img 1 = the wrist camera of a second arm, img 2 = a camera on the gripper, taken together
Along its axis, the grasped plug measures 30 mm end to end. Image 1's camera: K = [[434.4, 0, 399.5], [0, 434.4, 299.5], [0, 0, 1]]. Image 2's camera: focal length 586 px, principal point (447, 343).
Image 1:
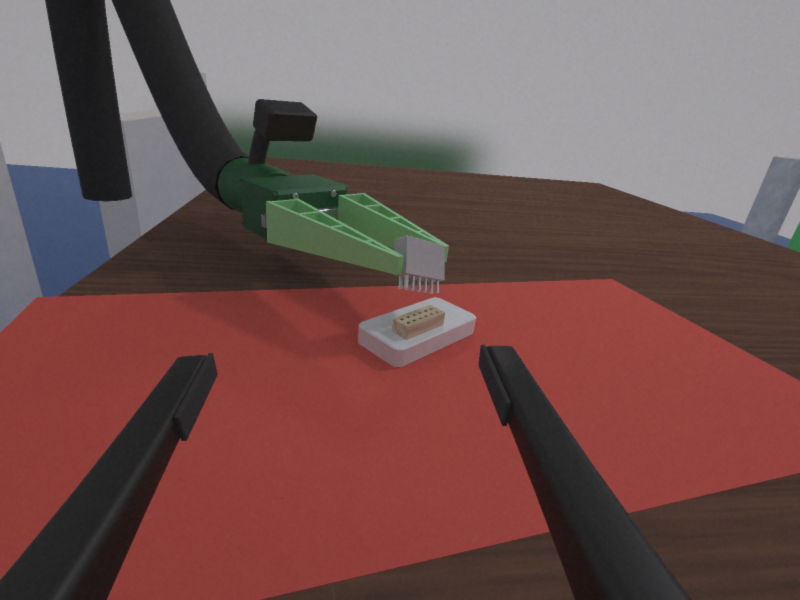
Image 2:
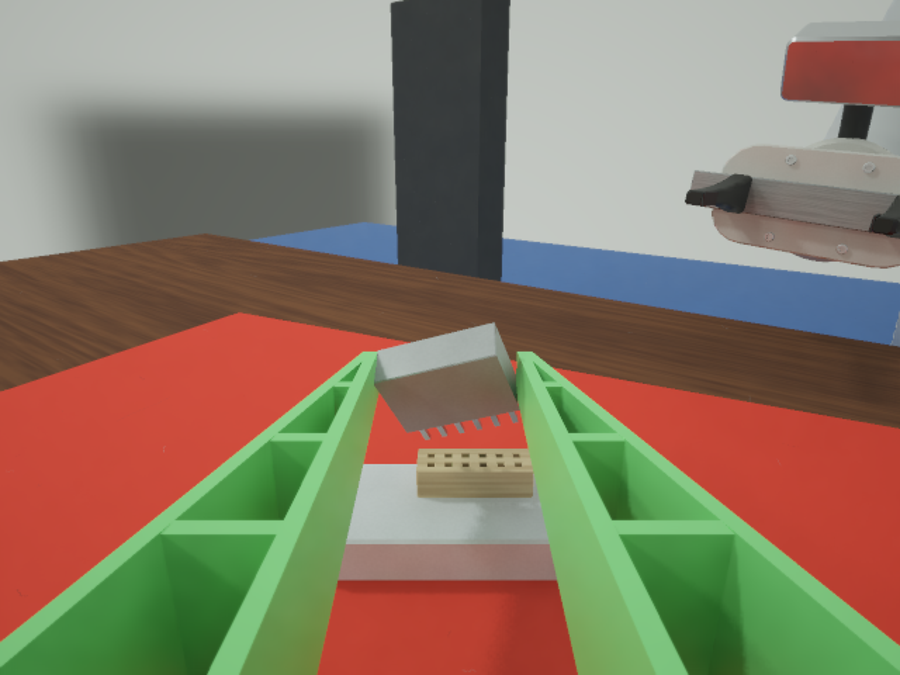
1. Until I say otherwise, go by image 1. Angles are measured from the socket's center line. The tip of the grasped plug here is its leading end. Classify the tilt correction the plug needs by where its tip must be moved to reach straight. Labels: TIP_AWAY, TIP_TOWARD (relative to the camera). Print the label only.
TIP_AWAY

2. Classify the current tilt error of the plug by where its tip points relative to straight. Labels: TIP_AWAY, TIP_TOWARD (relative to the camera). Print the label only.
TIP_TOWARD

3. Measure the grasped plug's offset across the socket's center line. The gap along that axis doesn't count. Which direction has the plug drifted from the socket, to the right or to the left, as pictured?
It has drifted to the left.

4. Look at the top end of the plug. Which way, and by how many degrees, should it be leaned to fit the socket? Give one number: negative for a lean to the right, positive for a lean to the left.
-6°

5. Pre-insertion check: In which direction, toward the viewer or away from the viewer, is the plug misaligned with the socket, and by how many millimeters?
Away from the viewer, 4 mm
